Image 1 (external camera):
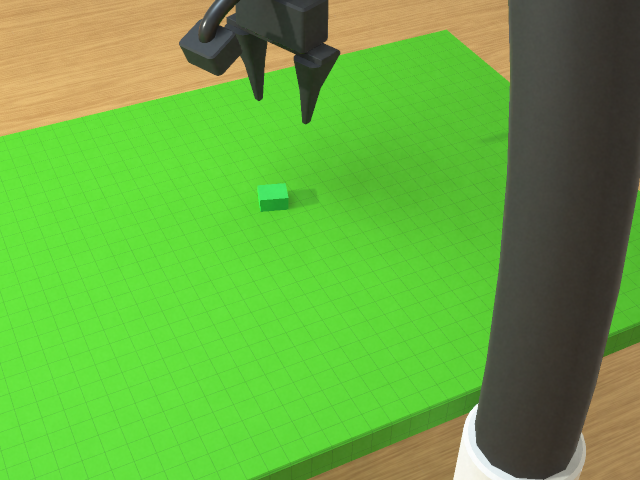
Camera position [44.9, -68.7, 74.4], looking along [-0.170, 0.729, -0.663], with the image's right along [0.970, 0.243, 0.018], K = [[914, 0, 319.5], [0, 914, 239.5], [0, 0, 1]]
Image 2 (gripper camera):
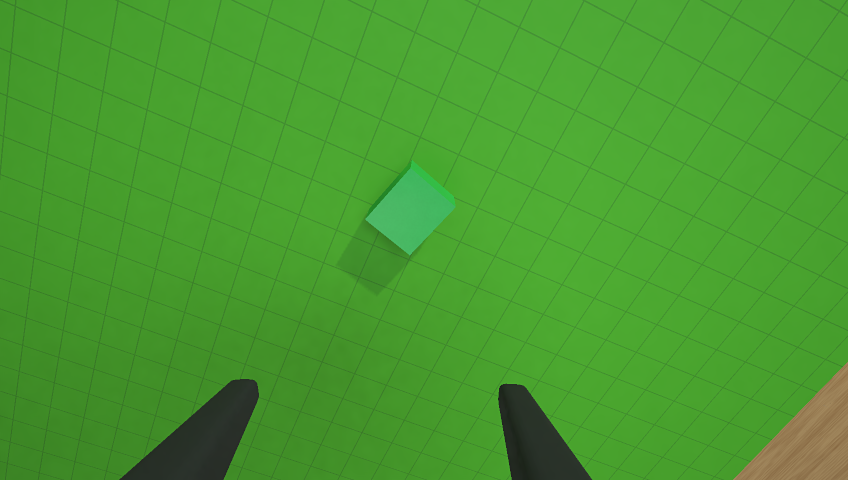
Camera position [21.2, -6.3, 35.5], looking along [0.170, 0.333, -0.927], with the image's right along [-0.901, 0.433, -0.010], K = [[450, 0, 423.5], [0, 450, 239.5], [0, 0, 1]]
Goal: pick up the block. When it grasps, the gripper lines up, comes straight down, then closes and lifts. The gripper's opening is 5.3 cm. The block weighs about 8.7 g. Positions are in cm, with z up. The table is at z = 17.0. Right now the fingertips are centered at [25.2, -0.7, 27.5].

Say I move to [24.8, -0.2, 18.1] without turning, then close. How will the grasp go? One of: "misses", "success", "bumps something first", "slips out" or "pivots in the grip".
slips out

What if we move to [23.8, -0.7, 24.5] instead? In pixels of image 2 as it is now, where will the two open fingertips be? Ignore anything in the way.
[337, 298] and [528, 302]

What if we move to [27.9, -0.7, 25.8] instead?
[195, 380] and [395, 384]

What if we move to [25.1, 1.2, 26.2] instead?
[319, 406] and [522, 409]

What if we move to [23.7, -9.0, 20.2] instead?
[230, 8] and [405, 10]
